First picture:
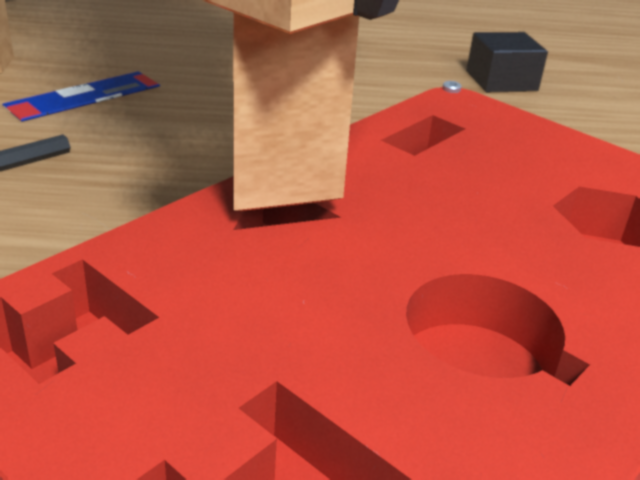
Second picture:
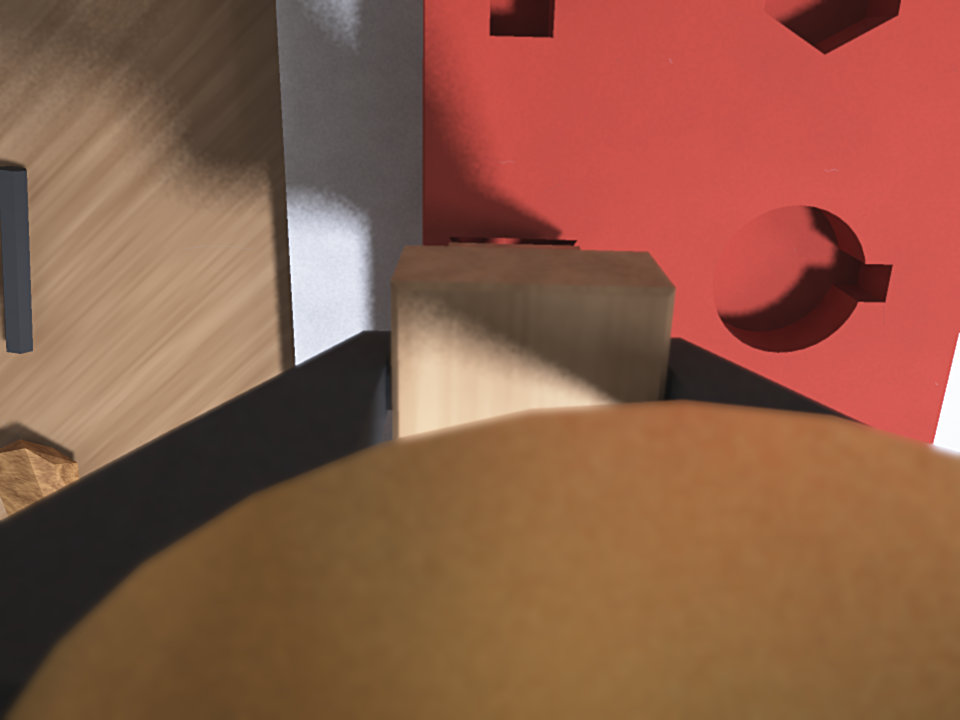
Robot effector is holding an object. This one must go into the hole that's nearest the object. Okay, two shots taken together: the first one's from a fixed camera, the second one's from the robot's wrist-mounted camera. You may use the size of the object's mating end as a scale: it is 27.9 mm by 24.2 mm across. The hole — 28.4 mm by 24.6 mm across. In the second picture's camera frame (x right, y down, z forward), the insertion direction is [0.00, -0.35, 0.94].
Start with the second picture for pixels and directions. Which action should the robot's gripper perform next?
It's lined up and straight, so guide it straight in.
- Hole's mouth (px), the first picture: [279, 206]
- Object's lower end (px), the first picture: [280, 191]
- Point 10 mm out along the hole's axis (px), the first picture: [281, 172]
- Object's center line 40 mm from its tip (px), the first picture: [286, 39]
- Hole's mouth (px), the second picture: [511, 274]
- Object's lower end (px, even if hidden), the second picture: [512, 279]
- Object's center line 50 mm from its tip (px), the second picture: [521, 359]
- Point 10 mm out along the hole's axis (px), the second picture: [513, 286]
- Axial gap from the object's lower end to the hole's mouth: 4.5 mm
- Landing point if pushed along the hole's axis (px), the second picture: [512, 274]
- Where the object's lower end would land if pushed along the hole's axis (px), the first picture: [280, 206]
